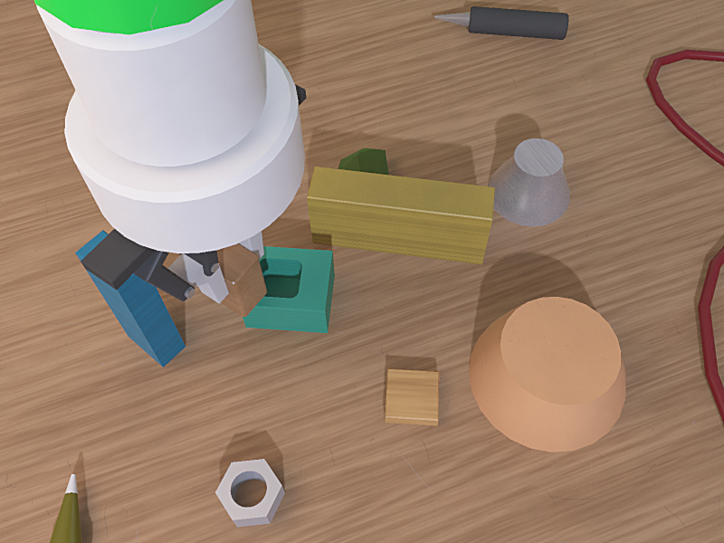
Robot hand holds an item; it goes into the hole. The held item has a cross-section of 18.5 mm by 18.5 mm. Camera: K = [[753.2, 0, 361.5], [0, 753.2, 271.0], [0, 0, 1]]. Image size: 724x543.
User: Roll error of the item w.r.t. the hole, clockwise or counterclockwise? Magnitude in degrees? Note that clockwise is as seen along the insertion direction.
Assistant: 30.0° clockwise
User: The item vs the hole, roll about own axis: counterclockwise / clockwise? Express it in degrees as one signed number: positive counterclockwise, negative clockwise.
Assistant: -30.0
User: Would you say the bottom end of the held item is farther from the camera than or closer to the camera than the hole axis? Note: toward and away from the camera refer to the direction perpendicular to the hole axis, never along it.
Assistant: Closer
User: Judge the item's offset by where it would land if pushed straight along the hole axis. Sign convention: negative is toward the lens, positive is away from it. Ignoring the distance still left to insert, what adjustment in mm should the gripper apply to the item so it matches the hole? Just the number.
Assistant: 8
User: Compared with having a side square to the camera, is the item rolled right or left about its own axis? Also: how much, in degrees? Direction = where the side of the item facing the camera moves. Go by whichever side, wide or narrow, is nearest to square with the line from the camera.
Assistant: 35.0° right
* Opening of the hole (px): (278, 277)
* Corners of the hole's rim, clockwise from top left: (259, 257), (303, 260), (297, 298), (252, 295)
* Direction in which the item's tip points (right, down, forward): [0.02, 0.51, 0.86]
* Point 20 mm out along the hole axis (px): (273, 256)
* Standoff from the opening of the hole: 5 mm
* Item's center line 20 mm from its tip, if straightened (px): (235, 274)
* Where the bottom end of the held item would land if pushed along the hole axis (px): (243, 300)
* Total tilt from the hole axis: 0.7°
